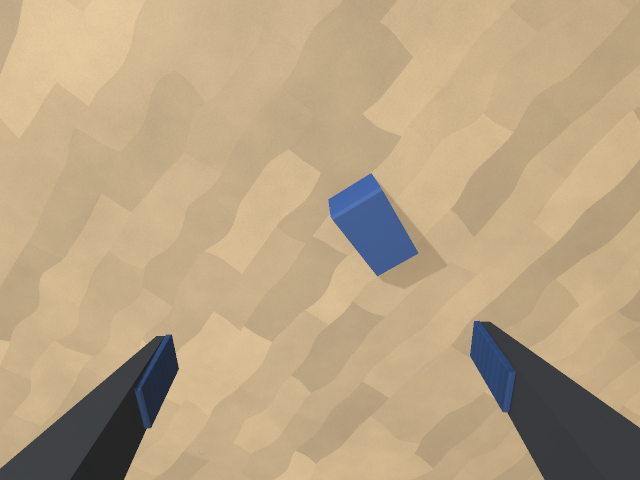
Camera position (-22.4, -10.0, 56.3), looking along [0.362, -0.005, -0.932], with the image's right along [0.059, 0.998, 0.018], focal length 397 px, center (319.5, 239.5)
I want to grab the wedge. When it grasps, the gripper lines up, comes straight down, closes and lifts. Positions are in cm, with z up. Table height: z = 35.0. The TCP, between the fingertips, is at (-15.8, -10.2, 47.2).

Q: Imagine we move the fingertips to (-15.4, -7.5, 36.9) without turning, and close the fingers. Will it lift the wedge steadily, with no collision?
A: No.

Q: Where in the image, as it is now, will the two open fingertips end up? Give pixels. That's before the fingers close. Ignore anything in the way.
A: (292, 231) and (448, 225)

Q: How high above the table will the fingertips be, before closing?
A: 1.9 cm

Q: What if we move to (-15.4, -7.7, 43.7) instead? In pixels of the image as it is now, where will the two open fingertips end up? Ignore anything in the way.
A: (277, 295) and (503, 285)
